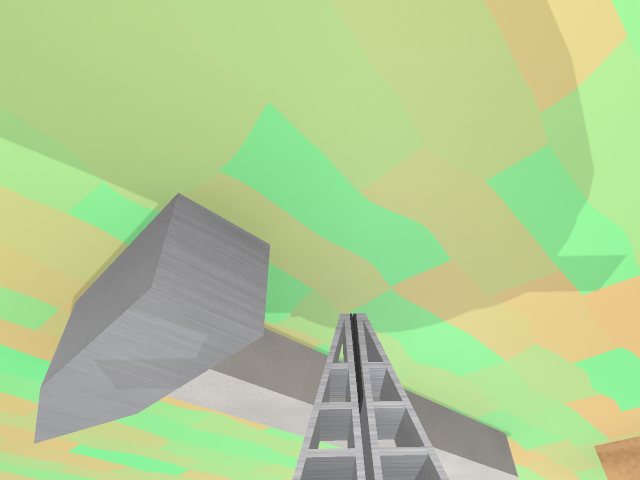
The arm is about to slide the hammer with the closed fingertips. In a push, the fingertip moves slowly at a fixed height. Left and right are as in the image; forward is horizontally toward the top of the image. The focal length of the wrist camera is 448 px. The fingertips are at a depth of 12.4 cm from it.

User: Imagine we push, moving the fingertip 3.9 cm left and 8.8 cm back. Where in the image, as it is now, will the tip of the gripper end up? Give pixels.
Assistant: [247, 436]

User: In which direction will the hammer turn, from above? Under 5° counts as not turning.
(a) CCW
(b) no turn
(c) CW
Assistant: c
